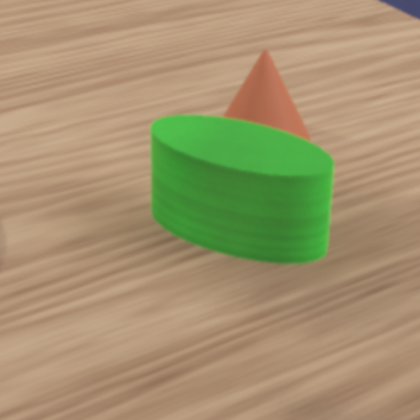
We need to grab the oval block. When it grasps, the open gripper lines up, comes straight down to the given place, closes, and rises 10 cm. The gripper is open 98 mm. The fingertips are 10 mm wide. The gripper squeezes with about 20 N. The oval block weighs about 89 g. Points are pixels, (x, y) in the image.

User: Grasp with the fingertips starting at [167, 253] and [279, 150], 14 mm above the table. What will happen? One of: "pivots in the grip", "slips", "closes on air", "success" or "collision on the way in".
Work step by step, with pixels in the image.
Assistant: Way in: clear.
The fingers overlap it by 26 mm from their tips.
Width at the pads: 39 mm
Once gripped, the pads press on it head-on.
Weight: about 89 g
Center of mass: [238, 187], 5 mm horizontally from the middle of where it's gripped
The pads can hold that.
Answer: success
